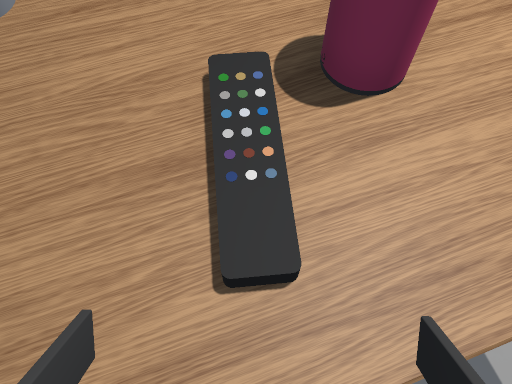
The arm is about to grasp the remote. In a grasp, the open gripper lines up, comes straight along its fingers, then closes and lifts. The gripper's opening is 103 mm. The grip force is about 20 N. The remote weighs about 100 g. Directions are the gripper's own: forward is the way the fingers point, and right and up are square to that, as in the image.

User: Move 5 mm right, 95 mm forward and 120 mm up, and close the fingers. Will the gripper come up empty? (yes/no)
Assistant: yes

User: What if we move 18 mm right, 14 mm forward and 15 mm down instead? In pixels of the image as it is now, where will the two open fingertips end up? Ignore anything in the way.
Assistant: [160, 352] and [448, 358]

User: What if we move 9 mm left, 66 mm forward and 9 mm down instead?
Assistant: [130, 275] and [346, 279]
